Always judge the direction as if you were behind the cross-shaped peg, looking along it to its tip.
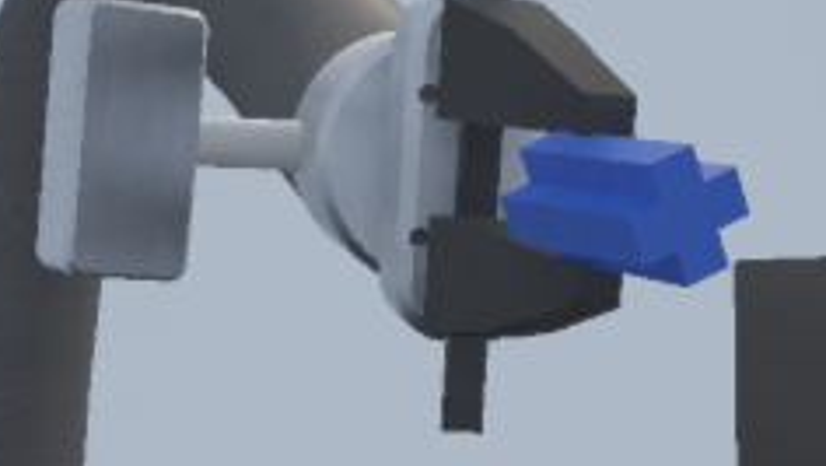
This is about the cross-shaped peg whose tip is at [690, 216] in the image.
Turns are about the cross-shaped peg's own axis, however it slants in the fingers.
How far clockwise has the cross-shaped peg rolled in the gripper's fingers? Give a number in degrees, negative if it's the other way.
+25
